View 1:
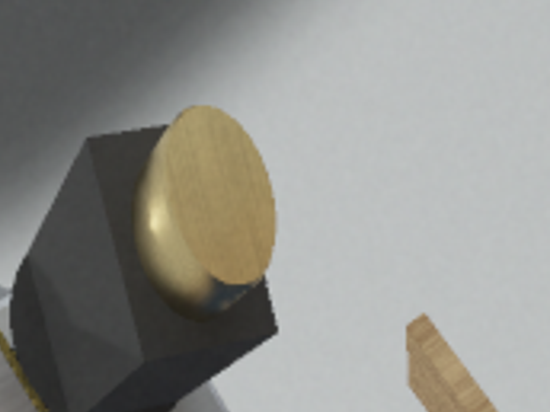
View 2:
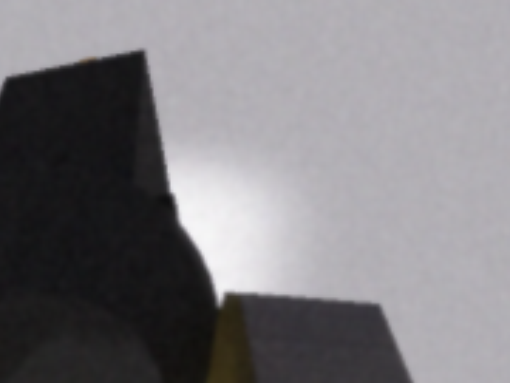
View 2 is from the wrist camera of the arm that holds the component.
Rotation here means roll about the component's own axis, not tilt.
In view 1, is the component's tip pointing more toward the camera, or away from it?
Toward
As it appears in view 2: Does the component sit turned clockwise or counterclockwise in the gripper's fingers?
Counterclockwise
